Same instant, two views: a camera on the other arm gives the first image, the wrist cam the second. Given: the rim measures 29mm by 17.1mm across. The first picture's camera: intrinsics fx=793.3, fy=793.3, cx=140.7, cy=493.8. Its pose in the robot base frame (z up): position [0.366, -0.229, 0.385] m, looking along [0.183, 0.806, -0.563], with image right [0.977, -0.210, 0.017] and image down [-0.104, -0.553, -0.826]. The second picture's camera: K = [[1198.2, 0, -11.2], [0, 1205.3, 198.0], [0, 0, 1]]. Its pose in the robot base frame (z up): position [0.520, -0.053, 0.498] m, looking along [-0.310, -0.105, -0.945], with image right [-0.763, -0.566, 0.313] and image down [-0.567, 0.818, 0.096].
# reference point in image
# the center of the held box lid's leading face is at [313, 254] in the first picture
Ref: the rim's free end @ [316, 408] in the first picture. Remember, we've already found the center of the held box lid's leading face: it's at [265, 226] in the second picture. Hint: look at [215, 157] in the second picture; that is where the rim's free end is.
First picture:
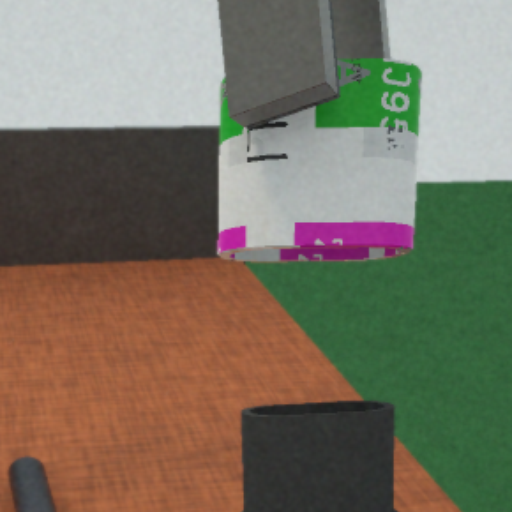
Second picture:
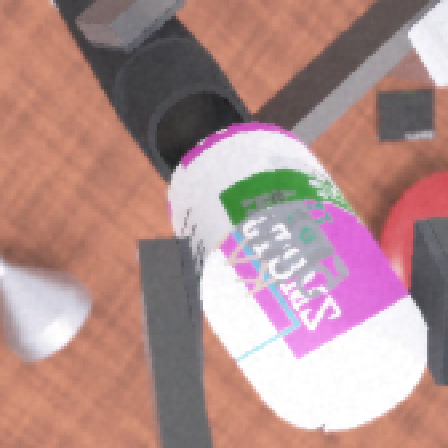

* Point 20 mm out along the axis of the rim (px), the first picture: [315, 302]
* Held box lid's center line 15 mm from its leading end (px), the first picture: [315, 169]
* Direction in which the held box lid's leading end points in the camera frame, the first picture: [0.01, 0.98, 0.18]
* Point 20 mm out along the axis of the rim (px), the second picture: [248, 203]
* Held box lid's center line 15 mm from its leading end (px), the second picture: [289, 269]
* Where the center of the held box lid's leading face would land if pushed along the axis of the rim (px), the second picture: [216, 159]
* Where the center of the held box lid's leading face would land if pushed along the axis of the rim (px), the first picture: [314, 408]
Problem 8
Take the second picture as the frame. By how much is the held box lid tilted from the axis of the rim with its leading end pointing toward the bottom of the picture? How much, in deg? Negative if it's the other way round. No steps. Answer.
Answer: 0
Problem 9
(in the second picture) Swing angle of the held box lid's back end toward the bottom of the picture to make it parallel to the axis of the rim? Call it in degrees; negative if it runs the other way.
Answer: 0
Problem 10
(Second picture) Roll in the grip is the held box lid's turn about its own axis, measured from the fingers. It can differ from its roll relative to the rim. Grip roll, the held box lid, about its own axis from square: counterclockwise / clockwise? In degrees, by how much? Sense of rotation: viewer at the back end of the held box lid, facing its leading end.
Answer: 29 degrees counterclockwise
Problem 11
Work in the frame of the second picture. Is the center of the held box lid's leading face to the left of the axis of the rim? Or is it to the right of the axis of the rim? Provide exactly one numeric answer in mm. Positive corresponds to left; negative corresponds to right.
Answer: 0
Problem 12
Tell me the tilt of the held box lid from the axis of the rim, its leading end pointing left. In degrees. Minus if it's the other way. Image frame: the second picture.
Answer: -5
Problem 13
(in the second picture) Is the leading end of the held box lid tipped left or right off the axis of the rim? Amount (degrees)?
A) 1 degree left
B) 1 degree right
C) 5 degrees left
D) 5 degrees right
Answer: D
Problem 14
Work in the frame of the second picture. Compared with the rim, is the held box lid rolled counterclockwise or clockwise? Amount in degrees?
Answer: 1 degree clockwise
